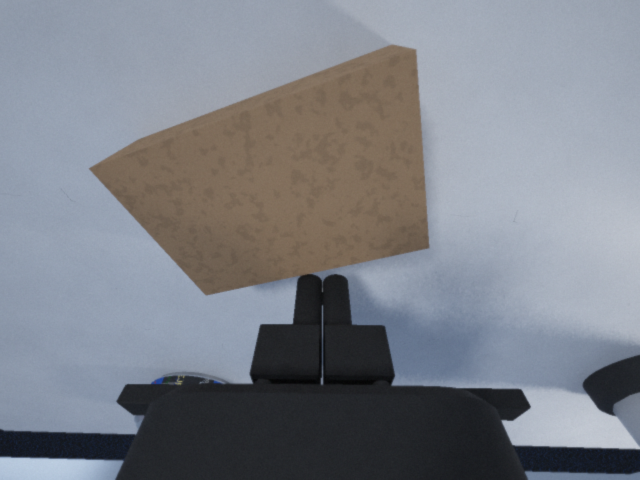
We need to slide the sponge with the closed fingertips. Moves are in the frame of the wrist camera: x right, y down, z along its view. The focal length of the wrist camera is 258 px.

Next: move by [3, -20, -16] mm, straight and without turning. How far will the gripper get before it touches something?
About 12 mm

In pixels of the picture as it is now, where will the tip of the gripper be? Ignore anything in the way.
[329, 244]

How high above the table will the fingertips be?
17 mm

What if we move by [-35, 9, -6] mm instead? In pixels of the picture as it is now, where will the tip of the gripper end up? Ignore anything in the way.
[250, 303]

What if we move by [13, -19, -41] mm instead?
[361, 247]
